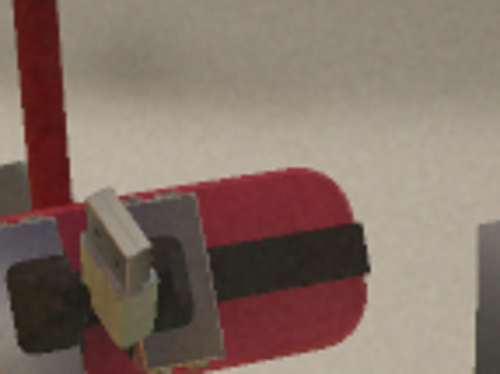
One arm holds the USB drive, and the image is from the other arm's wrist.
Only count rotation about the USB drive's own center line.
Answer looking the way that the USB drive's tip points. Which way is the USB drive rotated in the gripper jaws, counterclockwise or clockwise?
Clockwise
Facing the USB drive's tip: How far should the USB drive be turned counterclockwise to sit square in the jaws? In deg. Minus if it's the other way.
-18
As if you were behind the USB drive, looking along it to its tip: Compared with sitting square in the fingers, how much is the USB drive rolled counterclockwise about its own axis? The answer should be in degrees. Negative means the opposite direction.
-18
